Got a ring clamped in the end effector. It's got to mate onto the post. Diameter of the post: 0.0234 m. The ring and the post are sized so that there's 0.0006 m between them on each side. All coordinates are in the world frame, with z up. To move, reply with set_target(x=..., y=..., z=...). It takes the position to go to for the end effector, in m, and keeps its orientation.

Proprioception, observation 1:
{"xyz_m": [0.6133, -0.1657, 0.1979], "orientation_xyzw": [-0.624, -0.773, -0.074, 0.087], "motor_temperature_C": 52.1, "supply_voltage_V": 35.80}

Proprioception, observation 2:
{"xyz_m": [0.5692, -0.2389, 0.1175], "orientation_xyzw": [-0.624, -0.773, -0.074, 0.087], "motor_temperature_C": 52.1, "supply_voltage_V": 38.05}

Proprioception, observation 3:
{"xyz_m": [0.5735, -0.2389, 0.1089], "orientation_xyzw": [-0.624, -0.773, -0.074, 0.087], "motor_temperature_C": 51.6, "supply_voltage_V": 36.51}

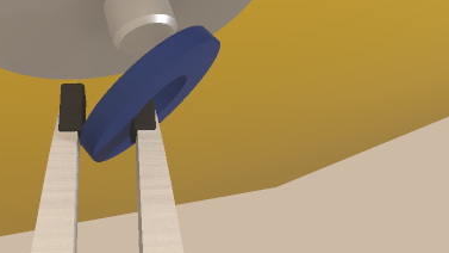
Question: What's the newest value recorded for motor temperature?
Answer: 51.6 C
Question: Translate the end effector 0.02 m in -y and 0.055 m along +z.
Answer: set_target(x=0.5735, y=-0.2589, z=0.1639)
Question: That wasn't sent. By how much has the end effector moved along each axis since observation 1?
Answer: [-0.0398, -0.0732, -0.0890]
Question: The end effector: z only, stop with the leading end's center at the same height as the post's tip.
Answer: set_target(x=0.5735, y=-0.2389, z=0.0909)
